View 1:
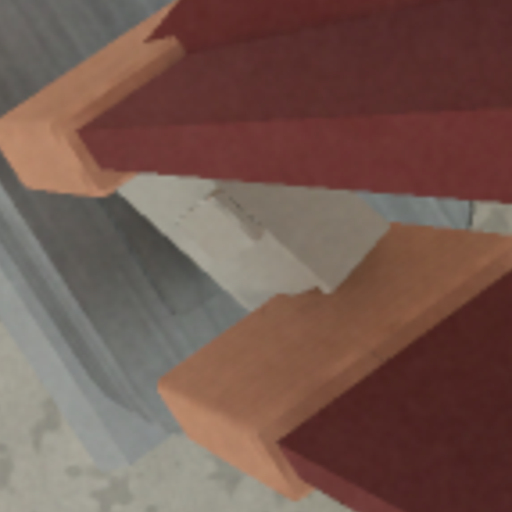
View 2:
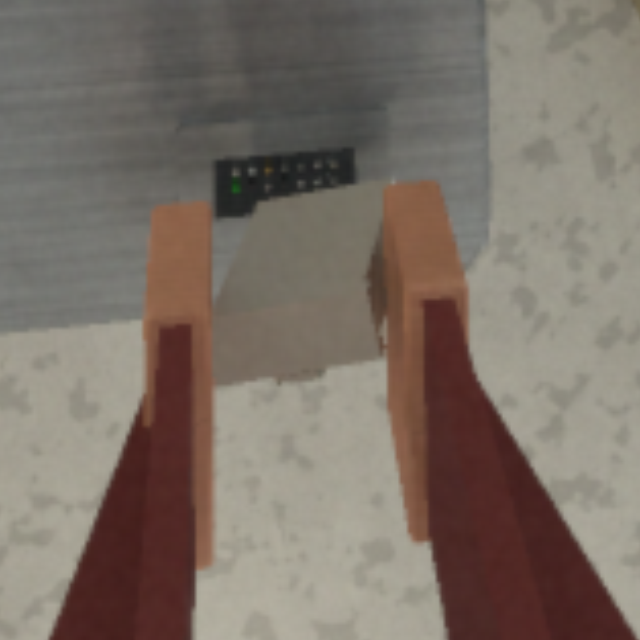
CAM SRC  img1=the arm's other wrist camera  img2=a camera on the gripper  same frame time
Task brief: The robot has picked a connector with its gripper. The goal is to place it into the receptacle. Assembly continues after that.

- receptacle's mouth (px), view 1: [172, 166]
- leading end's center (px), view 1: [203, 226]
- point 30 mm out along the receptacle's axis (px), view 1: [301, 172]
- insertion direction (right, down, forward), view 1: [-0.16, -0.01, 0.99]
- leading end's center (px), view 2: [332, 215]
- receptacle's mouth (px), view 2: [285, 183]
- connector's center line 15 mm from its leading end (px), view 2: [308, 286]
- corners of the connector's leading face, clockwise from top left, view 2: [259, 200], [393, 175], [405, 230], [270, 255]
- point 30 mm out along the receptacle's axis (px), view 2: [297, 326]
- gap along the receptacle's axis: 4.9 mm
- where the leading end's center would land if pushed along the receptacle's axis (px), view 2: [329, 195]
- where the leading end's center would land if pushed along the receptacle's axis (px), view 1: [186, 223]
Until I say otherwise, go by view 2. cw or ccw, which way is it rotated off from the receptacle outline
ccw
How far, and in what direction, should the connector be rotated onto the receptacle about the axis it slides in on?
11.9 degrees clockwise
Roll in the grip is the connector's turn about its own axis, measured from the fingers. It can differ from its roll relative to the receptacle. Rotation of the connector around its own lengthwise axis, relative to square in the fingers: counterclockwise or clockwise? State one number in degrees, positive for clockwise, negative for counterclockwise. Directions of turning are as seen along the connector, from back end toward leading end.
-11.9
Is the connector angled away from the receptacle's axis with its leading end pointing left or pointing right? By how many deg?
14.4° right
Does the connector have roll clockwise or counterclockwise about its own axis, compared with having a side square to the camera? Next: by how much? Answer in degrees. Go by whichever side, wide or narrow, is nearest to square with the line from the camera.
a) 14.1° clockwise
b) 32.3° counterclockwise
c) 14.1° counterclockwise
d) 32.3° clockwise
b
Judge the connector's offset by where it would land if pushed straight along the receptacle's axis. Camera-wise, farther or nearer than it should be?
Farther
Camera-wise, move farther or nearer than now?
Nearer
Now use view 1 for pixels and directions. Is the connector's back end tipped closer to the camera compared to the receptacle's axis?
yes
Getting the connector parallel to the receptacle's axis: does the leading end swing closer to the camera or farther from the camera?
closer
